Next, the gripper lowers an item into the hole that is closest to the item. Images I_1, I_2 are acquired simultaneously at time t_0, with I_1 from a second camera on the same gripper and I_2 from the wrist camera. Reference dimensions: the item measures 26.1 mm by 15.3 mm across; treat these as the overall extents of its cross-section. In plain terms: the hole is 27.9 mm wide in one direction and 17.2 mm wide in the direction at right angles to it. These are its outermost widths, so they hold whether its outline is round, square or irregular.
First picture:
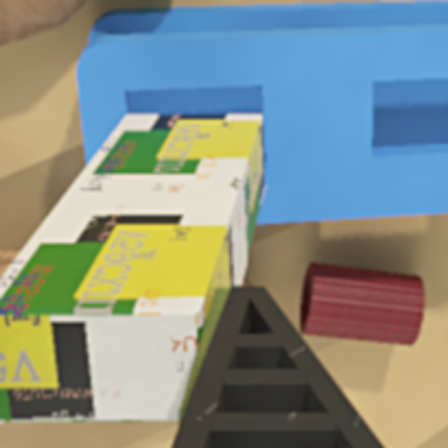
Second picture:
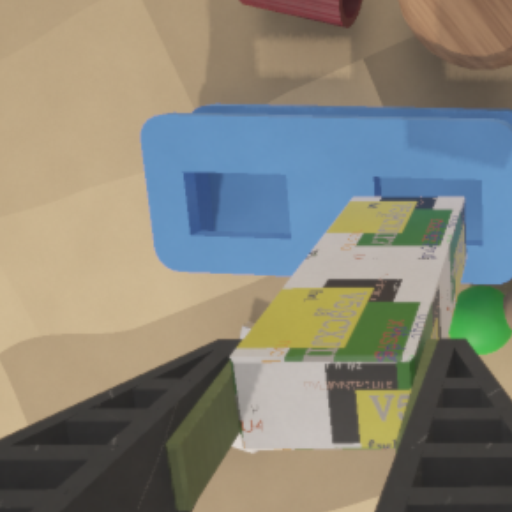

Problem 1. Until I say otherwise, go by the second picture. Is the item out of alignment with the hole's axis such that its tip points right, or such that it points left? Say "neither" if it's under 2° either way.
left

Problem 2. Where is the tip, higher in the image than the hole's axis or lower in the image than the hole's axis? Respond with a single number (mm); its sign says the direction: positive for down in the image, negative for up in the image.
0

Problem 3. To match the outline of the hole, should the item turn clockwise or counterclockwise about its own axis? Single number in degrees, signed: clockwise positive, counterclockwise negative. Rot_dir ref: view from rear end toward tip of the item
0

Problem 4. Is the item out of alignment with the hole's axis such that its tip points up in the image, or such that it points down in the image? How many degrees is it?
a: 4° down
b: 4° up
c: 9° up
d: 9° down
b
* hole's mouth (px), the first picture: (196, 127)
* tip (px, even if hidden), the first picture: (197, 151)
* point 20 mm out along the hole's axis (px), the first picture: (195, 163)
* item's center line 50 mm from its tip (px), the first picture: (148, 254)
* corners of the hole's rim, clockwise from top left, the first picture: (124, 90), (262, 85), (265, 161), (132, 168)
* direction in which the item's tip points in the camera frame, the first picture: [-0.02, -0.33, 0.94]
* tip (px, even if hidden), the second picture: (411, 227)
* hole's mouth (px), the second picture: (428, 211)
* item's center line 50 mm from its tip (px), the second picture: (370, 312)
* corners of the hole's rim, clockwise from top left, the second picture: (373, 176), (481, 179), (483, 246), (377, 242)
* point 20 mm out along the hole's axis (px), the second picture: (406, 231)
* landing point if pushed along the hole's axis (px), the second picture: (427, 213)
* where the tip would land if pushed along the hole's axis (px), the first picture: (198, 125)
